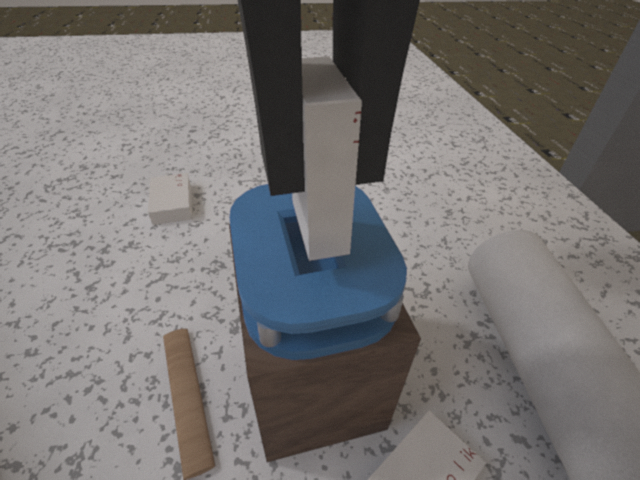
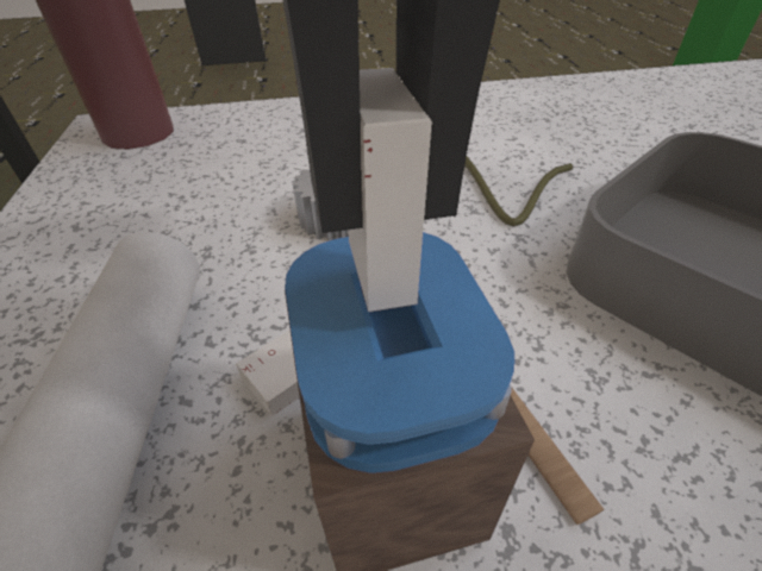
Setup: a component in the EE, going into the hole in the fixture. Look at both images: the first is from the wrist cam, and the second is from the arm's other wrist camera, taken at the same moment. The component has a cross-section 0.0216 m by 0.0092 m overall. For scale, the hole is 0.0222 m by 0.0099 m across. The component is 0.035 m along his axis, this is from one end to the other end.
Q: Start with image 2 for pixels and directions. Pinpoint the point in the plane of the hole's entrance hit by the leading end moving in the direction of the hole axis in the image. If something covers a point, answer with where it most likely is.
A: (381, 294)
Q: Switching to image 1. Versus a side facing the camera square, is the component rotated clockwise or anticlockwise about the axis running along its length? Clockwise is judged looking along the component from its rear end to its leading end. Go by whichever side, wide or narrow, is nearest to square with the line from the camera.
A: Anticlockwise
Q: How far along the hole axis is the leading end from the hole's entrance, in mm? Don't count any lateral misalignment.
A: 6.7 mm
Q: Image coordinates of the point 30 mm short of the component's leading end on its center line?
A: (318, 106)
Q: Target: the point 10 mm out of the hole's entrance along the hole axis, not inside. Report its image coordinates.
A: (309, 206)
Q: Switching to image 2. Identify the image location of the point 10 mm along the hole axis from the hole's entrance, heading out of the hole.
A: (392, 271)
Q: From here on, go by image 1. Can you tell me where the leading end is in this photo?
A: (319, 226)
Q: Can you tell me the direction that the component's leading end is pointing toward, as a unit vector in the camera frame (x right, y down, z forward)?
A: [0.00, 0.73, 0.68]
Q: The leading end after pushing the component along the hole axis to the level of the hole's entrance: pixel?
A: (318, 247)
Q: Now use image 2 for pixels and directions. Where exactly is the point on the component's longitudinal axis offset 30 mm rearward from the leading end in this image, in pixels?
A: (380, 127)
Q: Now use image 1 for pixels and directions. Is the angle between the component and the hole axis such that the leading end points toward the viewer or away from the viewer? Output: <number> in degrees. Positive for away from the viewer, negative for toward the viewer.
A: 0
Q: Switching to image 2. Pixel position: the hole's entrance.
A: (392, 307)
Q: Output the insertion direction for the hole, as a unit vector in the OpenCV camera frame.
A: [0.02, 0.72, 0.69]
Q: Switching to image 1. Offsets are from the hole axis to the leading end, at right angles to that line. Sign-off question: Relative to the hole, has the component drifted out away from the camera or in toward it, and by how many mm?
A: In toward the camera, 3.7 mm
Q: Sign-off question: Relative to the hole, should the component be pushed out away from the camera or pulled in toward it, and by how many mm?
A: Out away from the camera, 3.7 mm
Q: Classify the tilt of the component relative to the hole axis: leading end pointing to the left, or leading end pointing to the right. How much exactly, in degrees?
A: Right, 1°
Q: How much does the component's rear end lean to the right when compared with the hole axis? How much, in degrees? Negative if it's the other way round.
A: -1
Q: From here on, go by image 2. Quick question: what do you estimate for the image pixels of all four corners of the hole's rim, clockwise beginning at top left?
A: (358, 276), (400, 268), (433, 342), (383, 353)
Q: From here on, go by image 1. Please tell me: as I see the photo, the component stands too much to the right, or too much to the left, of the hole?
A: Too much to the right
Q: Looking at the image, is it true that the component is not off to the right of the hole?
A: No
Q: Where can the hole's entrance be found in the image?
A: (309, 237)
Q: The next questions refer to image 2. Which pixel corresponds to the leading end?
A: (380, 271)
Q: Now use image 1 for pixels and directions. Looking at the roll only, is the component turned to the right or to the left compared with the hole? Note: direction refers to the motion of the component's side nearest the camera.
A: Left
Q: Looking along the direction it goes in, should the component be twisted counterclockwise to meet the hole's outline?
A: Yes.
